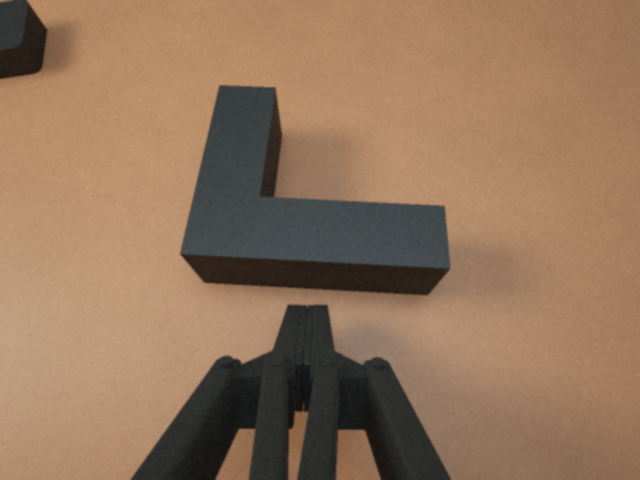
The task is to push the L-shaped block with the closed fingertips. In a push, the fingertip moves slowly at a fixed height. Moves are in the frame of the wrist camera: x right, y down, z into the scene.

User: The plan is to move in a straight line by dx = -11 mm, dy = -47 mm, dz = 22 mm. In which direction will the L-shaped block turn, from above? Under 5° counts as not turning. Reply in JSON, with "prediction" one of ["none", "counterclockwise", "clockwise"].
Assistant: {"prediction": "none"}

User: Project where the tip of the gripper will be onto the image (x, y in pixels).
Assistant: [284, 214]

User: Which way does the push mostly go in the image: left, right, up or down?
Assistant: up
